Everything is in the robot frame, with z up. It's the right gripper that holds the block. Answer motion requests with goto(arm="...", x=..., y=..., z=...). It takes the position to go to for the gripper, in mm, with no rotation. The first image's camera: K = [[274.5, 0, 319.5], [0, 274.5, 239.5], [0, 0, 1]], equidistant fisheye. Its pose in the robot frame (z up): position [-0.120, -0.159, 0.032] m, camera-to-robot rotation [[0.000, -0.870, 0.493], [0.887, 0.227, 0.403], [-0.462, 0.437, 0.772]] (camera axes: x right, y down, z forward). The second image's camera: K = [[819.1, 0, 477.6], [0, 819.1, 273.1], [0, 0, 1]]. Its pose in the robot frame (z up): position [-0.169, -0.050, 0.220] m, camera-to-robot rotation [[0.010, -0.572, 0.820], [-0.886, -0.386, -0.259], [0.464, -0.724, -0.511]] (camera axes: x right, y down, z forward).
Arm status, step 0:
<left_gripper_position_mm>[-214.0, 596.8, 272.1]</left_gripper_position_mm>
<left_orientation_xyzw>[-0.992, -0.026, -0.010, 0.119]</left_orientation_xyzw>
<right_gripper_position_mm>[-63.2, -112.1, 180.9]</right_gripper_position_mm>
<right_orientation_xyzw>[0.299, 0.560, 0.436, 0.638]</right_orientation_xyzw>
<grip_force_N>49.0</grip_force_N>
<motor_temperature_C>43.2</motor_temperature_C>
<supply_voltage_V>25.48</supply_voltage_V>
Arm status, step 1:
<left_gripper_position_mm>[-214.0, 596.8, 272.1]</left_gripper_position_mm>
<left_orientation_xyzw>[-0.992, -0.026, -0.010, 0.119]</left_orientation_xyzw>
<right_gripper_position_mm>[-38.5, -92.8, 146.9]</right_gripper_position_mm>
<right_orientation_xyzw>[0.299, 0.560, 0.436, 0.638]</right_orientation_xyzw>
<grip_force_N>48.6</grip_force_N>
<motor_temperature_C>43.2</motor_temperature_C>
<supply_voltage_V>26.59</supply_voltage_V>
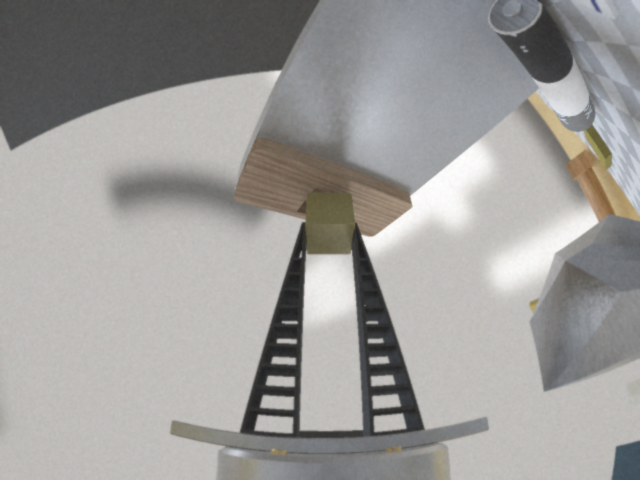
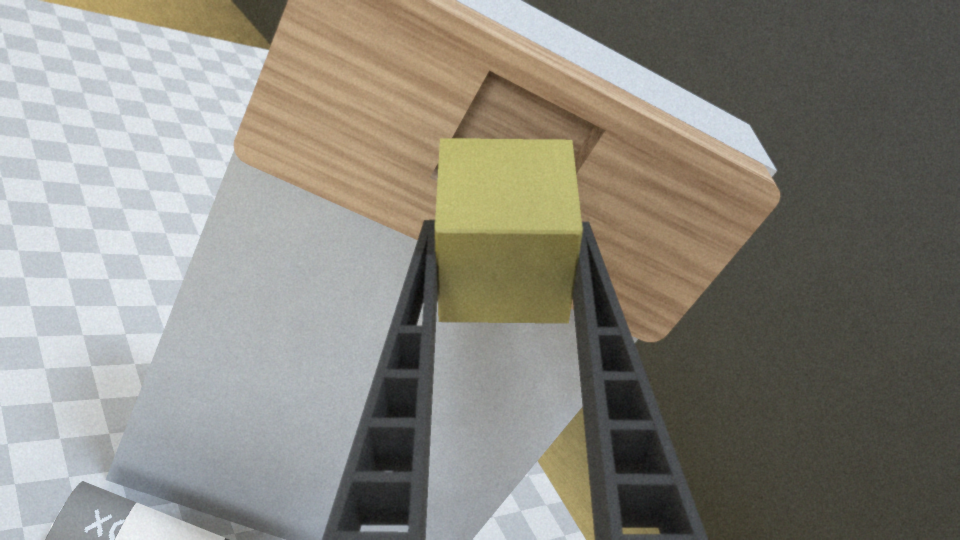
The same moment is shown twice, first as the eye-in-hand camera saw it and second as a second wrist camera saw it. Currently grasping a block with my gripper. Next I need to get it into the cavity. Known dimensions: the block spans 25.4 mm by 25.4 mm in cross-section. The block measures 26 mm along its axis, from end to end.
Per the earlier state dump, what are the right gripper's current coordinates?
[-38.5, -92.8, 146.9]

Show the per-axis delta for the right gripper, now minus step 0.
[24.7, 19.3, -34.0]

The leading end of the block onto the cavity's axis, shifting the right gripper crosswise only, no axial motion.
goto(arm="right", x=-38.5, y=-92.8, z=152.1)

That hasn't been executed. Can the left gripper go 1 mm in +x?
goto(arm="left", x=-213.0, y=596.8, z=272.1)
